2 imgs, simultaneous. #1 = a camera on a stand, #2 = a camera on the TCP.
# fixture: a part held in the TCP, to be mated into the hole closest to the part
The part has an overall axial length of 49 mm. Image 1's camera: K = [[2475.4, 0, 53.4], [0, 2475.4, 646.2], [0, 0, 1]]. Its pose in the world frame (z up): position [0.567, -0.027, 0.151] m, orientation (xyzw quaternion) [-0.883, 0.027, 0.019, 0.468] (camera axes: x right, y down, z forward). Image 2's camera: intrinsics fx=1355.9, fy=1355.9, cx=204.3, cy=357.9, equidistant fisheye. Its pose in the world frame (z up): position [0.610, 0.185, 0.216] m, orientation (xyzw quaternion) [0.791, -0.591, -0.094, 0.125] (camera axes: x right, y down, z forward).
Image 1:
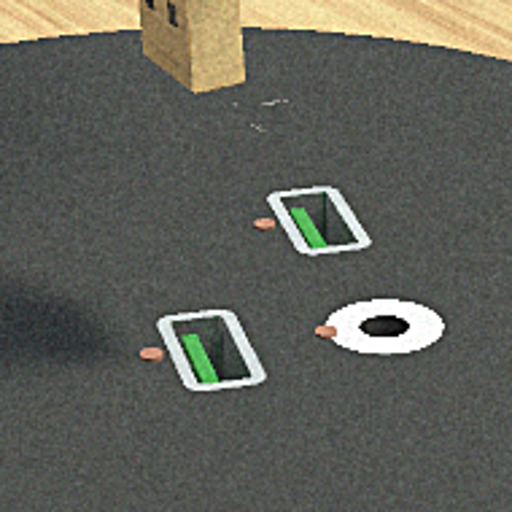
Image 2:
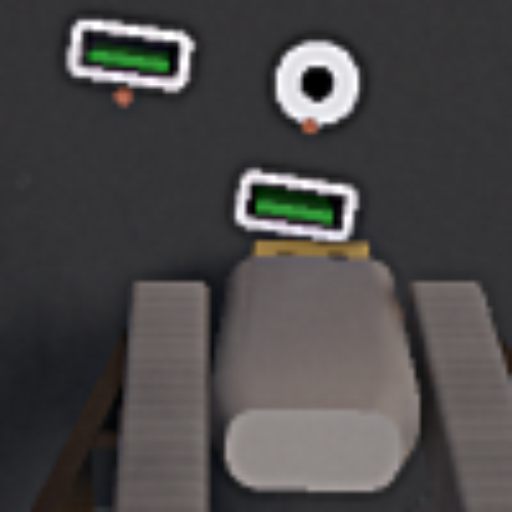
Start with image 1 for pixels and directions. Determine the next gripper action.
Tilt the part's tail end 4 deg right and 3 deg to the near side, pivoting on its tip. Turn it 9 deg clockwise, as seen from its tail end. Shift the part 0.8 mm right. Then guide it straight in.
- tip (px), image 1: (193,69)
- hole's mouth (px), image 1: (210,349)
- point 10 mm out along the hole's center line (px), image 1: (207,243)
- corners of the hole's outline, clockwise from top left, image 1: (168,322), (221,315), (253,378), (198,385)
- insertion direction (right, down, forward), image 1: [0.06, 0.83, 0.56]
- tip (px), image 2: (310,261)
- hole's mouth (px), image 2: (296,206)
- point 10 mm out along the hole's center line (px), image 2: (301,223)
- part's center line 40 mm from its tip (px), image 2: (312,404)
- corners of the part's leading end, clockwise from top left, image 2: (254,240), (367,242), (366,283), (254,280)
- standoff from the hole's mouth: 25.5 mm
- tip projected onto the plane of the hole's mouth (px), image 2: (295,212)
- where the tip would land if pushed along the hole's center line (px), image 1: (201,350)

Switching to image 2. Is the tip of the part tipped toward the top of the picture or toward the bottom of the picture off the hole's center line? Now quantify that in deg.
up, 2 deg

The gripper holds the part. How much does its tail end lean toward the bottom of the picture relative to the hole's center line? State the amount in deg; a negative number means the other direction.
2
